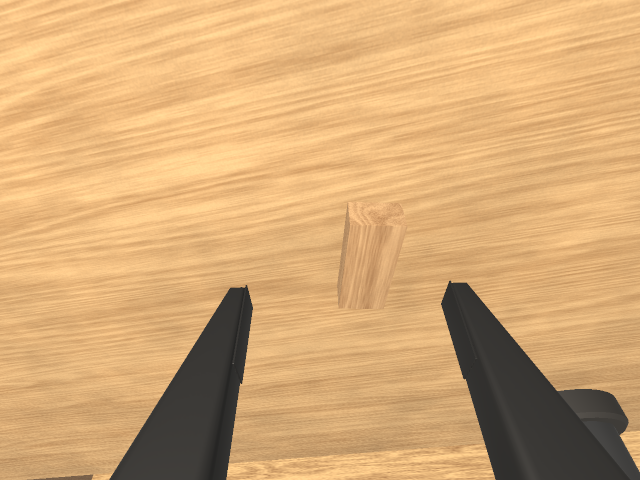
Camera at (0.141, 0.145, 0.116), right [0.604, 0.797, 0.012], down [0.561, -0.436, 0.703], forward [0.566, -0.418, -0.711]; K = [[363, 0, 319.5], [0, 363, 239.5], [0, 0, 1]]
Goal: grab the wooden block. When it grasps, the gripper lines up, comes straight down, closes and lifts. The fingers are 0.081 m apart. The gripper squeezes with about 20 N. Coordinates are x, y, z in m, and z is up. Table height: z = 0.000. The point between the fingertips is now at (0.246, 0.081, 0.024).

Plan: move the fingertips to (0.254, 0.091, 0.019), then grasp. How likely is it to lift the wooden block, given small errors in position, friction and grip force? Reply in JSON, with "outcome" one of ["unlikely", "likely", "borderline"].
{"outcome": "unlikely"}
